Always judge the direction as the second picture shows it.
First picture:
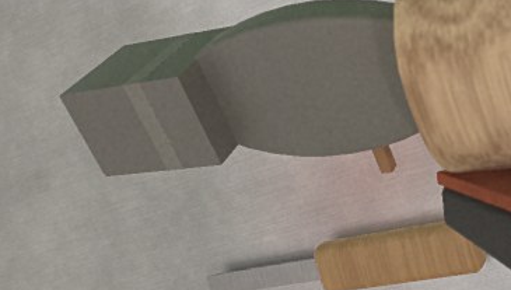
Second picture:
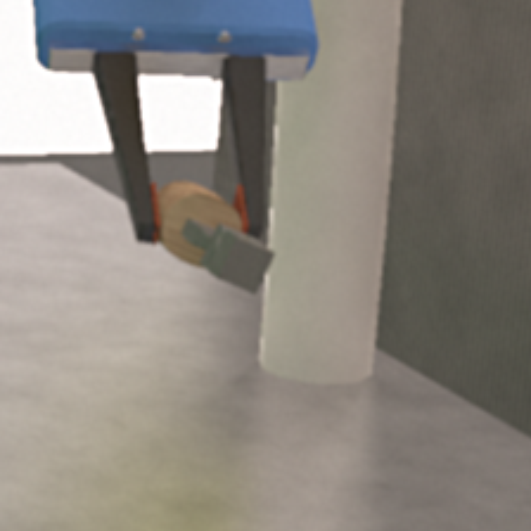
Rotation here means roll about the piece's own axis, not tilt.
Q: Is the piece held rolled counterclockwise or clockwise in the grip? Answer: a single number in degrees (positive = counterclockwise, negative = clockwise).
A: -22
